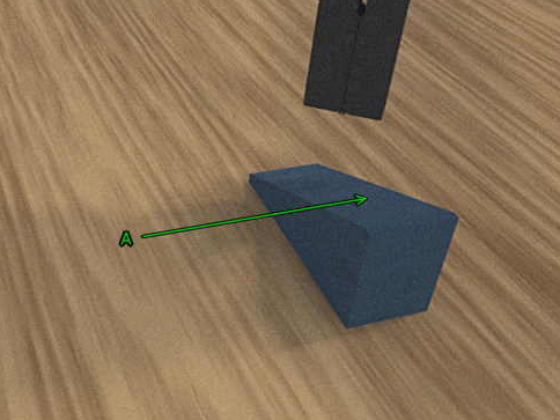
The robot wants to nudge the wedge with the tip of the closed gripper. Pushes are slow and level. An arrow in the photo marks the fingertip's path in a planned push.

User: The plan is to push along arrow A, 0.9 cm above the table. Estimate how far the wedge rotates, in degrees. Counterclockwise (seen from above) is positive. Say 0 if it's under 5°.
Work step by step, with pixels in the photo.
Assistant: The push goes from (142, 236) to (365, 198).
In the photo, it goes mostly right.
The center of mass is at (350, 230). Projected to the push's height, it's at (349, 234).
The push's line passes above the center of mass.
Pushing right, above the center of mass, turns it clockwise.
Answer: -59
